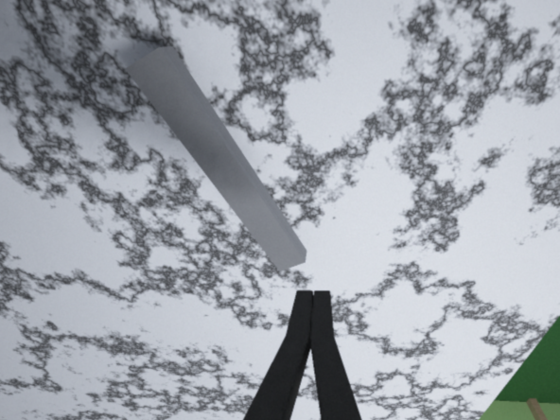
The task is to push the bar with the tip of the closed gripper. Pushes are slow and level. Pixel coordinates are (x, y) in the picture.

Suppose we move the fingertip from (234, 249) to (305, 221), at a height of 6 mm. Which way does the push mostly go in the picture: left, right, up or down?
right

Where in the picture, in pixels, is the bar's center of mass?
(235, 179)

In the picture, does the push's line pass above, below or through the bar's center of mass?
Below it

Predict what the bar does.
It slides, and turns counterclockwise by about 30° (seen from above).
